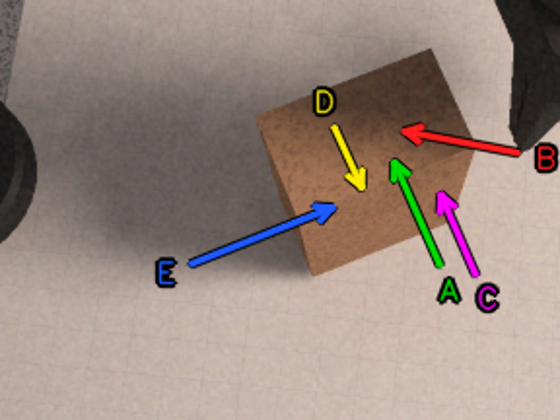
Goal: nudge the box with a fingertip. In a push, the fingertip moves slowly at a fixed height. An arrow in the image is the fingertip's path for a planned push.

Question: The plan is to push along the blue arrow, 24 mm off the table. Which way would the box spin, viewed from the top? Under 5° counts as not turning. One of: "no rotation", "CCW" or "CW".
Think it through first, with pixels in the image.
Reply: The push goes from (191, 263) to (332, 207).
In the image, it goes mostly right.
The center of mass is at (365, 175). Projected to the push's height, it's at (365, 194).
The push's line passes through the center of mass.
Pushing right, through the center of mass, slides it with almost no turn.
Answer: no rotation
